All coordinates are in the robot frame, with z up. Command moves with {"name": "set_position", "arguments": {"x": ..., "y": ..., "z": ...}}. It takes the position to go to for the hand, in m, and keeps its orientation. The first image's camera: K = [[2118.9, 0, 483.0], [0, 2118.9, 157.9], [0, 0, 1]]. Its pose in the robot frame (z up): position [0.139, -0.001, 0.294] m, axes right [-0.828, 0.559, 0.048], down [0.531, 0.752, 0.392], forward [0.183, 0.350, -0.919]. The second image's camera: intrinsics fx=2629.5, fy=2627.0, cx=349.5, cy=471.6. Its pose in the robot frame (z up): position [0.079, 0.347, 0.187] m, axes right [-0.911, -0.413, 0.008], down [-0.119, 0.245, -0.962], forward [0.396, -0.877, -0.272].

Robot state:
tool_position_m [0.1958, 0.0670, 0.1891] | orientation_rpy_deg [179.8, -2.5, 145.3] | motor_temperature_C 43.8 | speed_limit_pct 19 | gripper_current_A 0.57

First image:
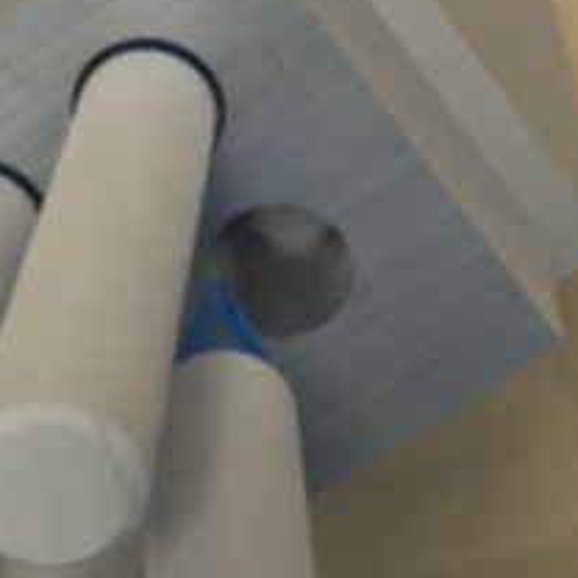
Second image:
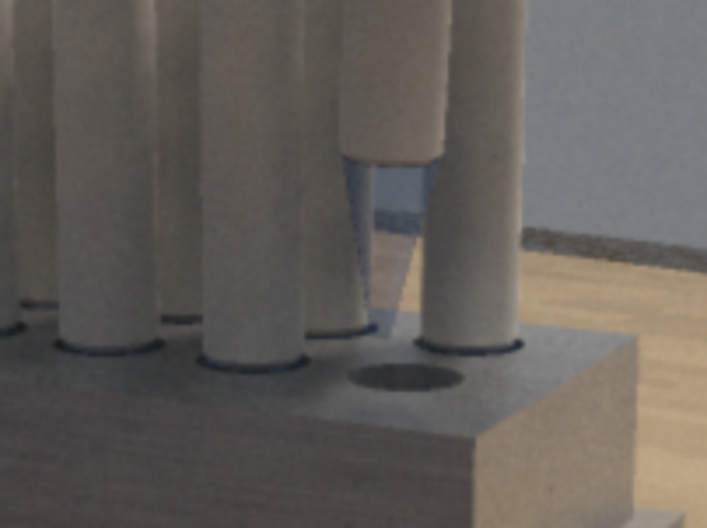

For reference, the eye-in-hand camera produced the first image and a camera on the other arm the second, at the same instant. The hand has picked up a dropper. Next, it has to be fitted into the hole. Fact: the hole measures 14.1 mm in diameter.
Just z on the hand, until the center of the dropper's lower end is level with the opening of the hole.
{"name": "set_position", "arguments": {"x": 0.1958, "y": 0.0670, "z": 0.1852}}
